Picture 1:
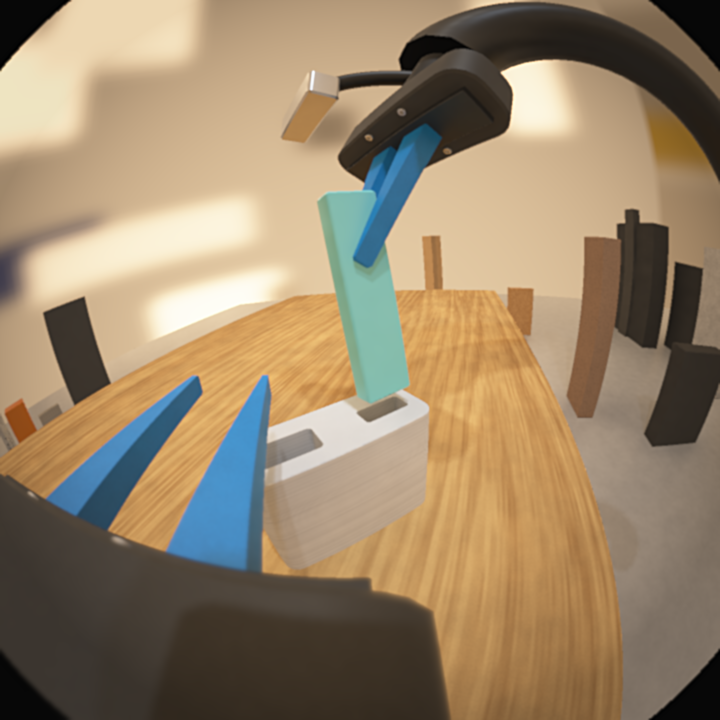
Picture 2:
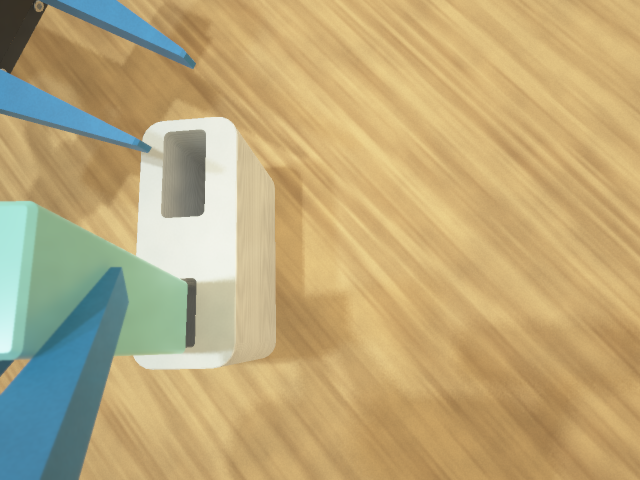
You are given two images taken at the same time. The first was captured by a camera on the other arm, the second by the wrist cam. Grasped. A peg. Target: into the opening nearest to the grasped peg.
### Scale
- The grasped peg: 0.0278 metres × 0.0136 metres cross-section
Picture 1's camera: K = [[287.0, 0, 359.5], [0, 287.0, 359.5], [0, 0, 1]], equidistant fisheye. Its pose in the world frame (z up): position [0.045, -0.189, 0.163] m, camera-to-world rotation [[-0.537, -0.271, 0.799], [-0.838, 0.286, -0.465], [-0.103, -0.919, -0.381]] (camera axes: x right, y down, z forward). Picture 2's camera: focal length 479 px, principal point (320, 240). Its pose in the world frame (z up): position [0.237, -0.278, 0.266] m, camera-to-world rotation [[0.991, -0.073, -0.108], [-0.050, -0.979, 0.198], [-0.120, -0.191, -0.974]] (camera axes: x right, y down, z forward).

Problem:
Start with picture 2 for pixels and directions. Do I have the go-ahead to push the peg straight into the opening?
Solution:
Not yet. Swing the peg's back end 2 deg toward the bottom of the picture and 7 deg to the far side, pivoting on its leading end. Move the peg 2.2 mm toward the top of the picture. Then push it straight in.
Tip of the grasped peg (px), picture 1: (384, 392)
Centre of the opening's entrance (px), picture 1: (382, 408)
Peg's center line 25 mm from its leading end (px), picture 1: (376, 348)
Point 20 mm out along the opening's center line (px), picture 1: (379, 376)
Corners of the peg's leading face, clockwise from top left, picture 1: (359, 398), (396, 382), (408, 386), (370, 403)
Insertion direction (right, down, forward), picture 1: [0.10, 0.92, 0.38]
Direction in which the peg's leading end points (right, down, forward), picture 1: [0.19, 0.94, 0.28]
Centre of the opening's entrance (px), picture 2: (179, 312)
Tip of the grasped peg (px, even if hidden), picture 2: (169, 317)
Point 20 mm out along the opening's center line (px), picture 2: (157, 310)
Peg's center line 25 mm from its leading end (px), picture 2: (147, 312)
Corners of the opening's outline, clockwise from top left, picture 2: (164, 279), (196, 277), (194, 347), (161, 348)
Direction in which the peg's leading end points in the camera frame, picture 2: [-0.01, 0.22, 0.97]
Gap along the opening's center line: 9.6 mm
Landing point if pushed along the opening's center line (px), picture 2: (179, 318)
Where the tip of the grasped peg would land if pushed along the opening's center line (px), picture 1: (385, 407)
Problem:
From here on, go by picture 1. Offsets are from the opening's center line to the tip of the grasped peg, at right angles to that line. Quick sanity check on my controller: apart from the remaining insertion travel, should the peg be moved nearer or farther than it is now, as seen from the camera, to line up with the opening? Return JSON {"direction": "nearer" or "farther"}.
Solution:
{"direction": "nearer"}
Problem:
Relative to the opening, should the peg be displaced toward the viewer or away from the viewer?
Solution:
Toward the viewer
